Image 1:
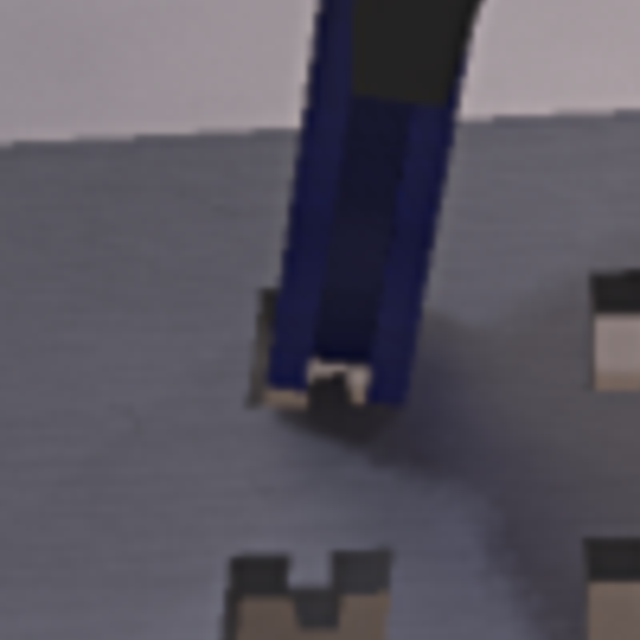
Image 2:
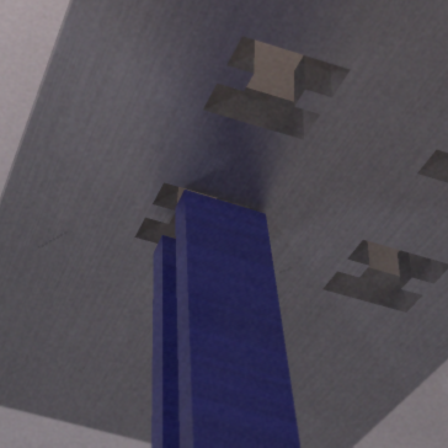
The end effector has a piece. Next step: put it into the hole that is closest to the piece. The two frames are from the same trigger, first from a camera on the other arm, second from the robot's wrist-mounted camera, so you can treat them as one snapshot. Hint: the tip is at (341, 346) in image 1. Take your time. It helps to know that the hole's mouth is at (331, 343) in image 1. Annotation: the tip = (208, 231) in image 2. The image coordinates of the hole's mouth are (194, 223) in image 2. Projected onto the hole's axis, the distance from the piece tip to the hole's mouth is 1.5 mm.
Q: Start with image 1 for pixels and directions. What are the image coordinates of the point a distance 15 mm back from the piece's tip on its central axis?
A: (360, 227)
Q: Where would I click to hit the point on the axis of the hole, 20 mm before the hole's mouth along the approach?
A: (292, 178)
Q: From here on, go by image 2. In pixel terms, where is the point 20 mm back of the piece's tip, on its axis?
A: (216, 352)
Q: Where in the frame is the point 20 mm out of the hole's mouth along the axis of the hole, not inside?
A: (182, 365)
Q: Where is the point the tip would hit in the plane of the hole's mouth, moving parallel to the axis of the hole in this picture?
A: (209, 221)
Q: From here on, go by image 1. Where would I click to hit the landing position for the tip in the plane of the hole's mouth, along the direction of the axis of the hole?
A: (344, 358)
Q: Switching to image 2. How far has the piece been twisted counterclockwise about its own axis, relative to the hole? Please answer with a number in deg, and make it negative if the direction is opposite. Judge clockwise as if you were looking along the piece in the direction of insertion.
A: -2
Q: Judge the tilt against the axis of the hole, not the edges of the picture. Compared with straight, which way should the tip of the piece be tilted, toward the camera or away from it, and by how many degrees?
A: Toward the camera, 13°
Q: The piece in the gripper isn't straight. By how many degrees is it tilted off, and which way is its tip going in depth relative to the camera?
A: 13°, tip away from the camera
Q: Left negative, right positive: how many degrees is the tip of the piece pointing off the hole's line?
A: -5°
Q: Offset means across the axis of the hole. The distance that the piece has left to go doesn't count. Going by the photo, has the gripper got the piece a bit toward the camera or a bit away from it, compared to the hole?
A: A bit toward the camera, 1 mm.
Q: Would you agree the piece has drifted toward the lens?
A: Yes
